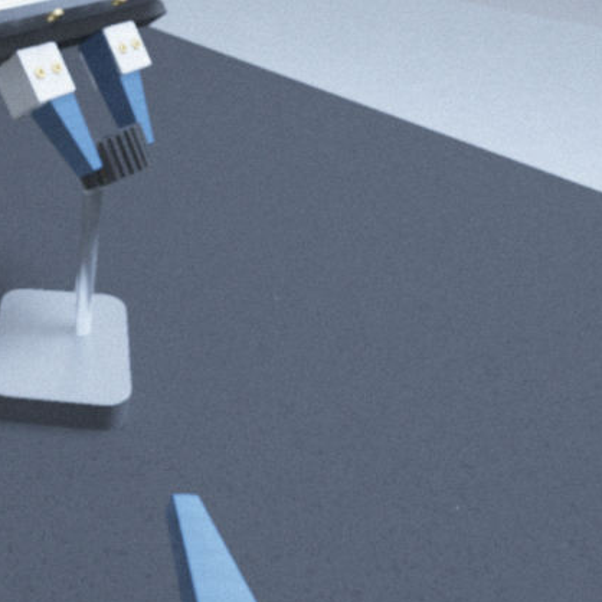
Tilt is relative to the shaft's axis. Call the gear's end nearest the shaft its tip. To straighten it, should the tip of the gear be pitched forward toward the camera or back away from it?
The tip should be pitched back away from the camera.
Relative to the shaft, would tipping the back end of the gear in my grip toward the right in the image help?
Yes
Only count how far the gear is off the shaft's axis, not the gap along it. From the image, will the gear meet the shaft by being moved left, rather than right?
Yes
